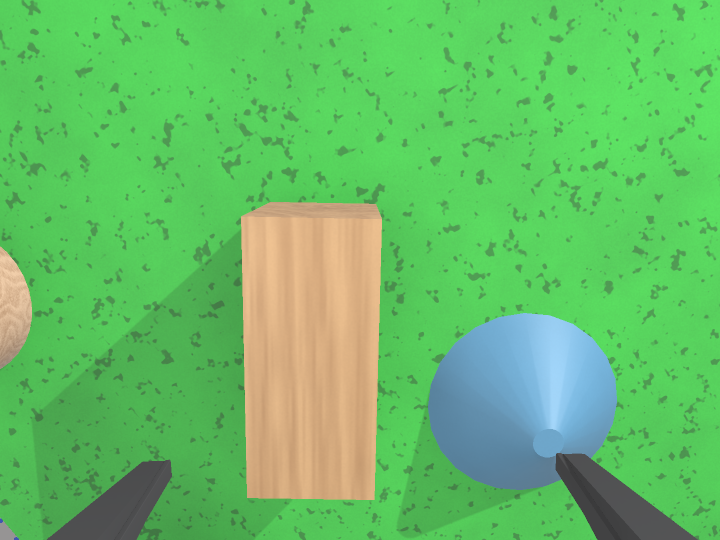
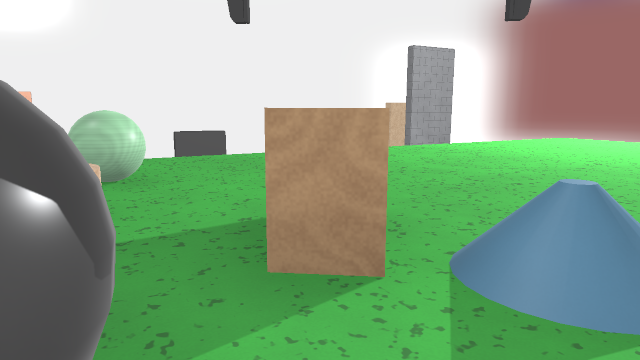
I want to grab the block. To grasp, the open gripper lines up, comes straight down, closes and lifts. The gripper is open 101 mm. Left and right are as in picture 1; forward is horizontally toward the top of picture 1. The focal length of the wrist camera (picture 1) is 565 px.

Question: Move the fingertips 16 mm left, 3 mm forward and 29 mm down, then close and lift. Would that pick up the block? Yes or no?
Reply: No

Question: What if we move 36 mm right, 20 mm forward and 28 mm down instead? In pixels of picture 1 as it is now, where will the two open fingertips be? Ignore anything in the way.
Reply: (313, 356) and (644, 350)

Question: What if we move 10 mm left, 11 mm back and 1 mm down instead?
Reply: (139, 504) and (515, 498)

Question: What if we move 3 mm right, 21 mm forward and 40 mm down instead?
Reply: (216, 342) and (527, 337)

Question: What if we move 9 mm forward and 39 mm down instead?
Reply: (208, 378) and (516, 373)

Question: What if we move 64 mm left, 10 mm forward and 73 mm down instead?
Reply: (65, 342) and (327, 338)

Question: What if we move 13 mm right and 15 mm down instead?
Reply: (232, 440) and (581, 433)
